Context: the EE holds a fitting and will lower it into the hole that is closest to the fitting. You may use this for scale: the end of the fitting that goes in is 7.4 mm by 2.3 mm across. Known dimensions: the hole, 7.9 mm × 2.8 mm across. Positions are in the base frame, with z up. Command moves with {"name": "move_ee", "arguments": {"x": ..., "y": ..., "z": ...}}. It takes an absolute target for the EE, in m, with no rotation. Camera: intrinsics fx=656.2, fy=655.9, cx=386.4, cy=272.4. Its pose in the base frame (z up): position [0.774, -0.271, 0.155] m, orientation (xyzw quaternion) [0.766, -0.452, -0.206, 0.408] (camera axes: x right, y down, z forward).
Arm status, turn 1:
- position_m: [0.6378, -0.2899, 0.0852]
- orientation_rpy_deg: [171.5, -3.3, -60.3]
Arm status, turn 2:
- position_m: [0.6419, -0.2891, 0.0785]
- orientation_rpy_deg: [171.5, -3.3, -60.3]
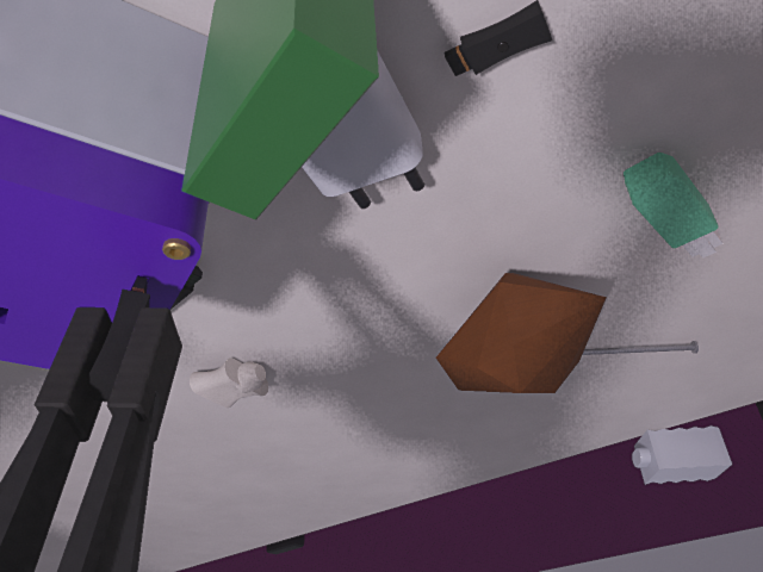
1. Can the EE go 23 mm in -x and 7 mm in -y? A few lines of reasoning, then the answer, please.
Now at [0.6419, -0.2891, 0.0785]
Move by [-0.0230, -0.0070, 0.0000]
x: 0.6419 - 0.0230 = 0.6189
y: -0.2891 - 0.0070 = -0.2961
z: 0.0785 + 0.0000 = 0.0785
So: {"name": "move_ee", "arguments": {"x": 0.6189, "y": -0.2961, "z": 0.0785}}
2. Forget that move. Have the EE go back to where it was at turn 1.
{"name": "move_ee", "arguments": {"x": 0.6378, "y": -0.2899, "z": 0.0852}}
